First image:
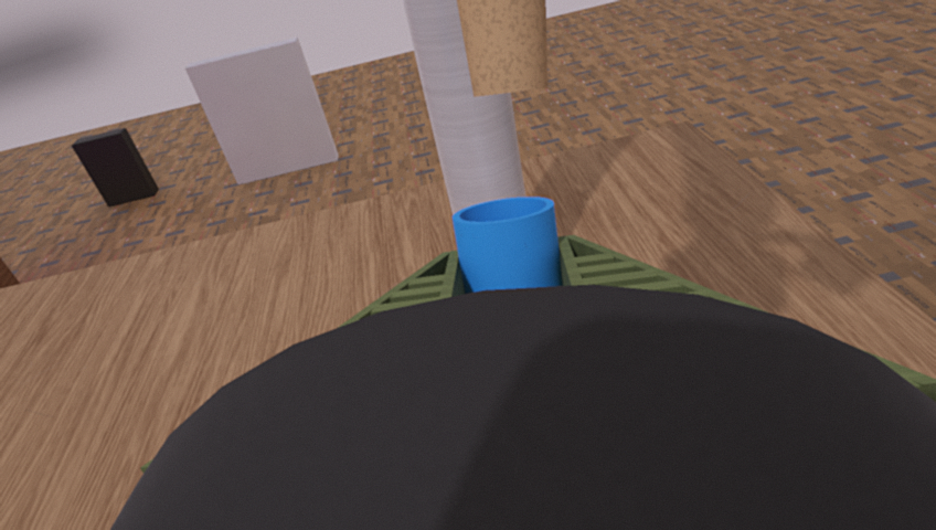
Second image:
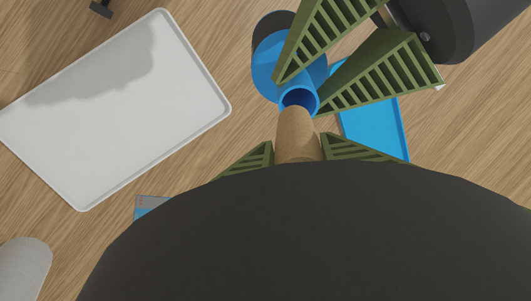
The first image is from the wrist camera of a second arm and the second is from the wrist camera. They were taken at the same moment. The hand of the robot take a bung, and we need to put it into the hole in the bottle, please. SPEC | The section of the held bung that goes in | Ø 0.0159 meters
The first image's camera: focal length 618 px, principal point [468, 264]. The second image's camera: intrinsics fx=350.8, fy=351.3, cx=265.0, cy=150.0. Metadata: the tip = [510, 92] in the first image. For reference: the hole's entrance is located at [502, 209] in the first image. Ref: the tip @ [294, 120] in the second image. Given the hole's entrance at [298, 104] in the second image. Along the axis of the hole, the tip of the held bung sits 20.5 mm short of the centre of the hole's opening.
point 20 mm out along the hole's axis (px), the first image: [487, 99]
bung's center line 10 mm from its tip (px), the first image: [504, 33]
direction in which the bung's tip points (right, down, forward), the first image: [0.12, 0.96, 0.26]
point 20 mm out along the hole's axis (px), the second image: [304, 124]
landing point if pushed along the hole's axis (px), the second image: [289, 100]
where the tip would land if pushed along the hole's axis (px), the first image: [524, 204]
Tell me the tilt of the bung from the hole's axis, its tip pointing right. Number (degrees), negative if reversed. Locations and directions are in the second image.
3
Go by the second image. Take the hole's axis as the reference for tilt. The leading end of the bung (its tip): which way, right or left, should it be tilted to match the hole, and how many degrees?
Left, 3°
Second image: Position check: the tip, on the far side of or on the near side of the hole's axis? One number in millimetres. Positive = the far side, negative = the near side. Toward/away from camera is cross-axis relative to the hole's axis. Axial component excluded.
-3.1
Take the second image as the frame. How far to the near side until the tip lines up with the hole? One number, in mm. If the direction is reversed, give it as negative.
-3.1
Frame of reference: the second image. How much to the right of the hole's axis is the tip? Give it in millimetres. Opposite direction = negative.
-3.5
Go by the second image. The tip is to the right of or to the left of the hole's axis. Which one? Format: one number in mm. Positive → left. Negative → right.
3.5
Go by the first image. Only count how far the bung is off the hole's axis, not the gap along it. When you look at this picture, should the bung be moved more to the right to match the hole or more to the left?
left
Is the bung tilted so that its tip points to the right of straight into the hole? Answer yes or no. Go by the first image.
no
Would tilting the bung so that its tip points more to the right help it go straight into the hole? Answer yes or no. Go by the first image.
yes
